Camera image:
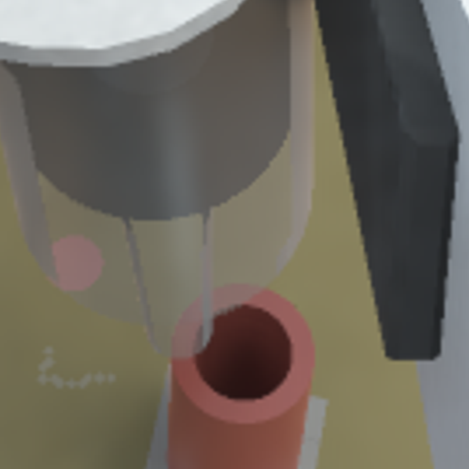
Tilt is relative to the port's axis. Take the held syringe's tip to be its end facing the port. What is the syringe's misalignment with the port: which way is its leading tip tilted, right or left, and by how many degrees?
Right, 4 degrees
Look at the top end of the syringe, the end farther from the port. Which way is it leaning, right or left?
Left
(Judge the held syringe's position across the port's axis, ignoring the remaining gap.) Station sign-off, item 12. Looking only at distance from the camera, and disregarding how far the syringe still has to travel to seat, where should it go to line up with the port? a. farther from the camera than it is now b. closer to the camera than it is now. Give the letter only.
a
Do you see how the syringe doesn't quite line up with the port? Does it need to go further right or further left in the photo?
It needs to go further right.
